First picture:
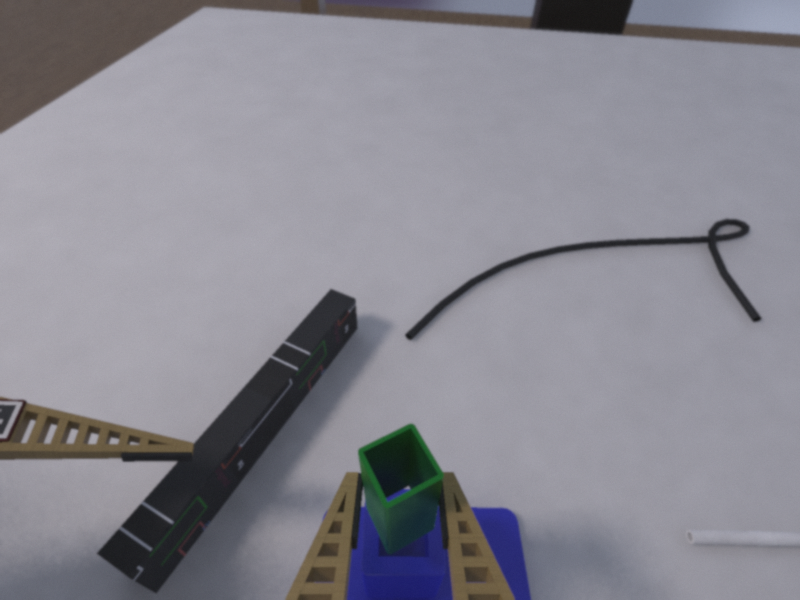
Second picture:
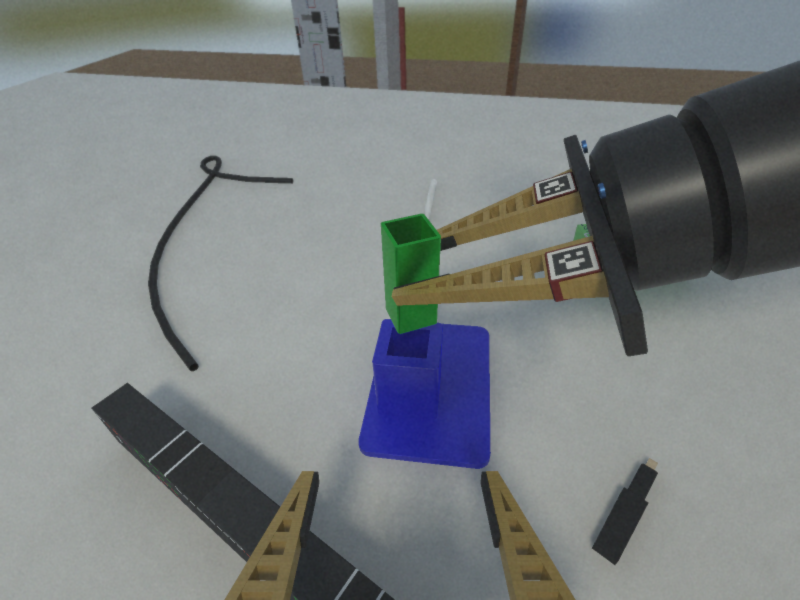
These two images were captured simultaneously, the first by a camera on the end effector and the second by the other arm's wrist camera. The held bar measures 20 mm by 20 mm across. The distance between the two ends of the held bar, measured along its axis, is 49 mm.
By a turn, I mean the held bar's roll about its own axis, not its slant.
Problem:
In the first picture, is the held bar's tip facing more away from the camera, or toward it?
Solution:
away
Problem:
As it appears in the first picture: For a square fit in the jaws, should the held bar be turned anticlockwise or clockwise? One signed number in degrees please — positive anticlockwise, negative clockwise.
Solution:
-28
